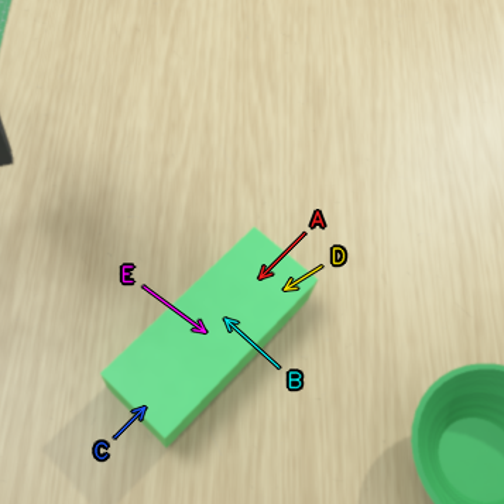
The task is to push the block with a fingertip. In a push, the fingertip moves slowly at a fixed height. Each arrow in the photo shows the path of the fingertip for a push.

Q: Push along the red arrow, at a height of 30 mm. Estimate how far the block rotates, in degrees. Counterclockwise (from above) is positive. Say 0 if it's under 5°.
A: 0
